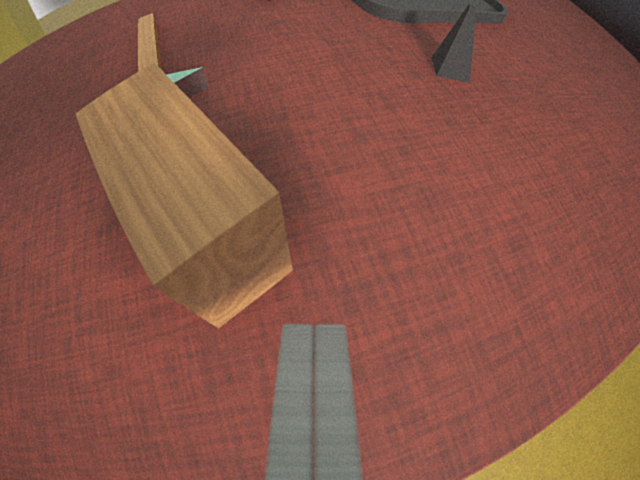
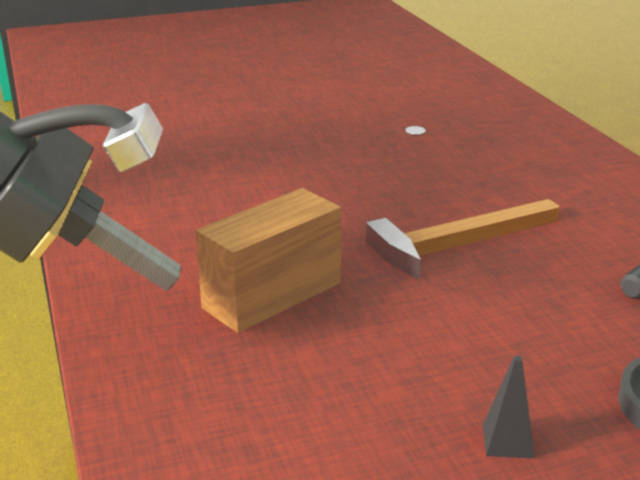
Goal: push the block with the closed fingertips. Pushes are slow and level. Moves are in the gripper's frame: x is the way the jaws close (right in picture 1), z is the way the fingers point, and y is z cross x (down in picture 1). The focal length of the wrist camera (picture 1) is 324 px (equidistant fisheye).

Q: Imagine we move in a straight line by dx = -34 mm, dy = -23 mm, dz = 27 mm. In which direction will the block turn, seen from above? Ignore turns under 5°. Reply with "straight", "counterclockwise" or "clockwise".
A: straight

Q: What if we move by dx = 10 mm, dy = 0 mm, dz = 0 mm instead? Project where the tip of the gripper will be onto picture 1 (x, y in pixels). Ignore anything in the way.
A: (346, 339)

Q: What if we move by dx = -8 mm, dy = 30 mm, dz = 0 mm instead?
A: (292, 397)

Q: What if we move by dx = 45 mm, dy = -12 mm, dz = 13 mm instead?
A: (446, 283)

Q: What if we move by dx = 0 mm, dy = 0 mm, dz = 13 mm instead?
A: (314, 314)

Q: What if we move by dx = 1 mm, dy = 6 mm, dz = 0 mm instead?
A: (316, 353)

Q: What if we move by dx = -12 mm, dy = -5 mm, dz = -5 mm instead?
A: (271, 336)

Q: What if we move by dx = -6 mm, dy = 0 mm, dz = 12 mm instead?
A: (297, 315)
